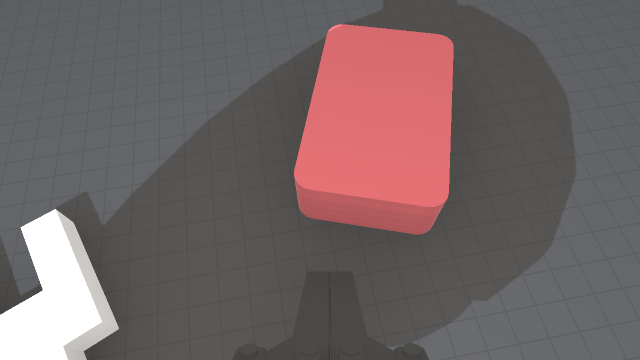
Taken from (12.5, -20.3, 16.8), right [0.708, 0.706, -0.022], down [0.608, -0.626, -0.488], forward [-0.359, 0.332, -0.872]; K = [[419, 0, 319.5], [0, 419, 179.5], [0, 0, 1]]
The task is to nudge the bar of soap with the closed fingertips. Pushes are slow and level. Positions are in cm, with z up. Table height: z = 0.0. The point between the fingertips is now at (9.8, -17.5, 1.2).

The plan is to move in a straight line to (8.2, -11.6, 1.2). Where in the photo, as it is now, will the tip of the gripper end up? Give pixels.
(399, 171)

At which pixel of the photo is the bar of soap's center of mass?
(377, 122)

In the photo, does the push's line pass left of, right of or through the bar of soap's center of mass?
Right of it

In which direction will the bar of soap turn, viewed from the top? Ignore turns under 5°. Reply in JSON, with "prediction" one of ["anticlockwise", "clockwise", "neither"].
{"prediction": "anticlockwise"}
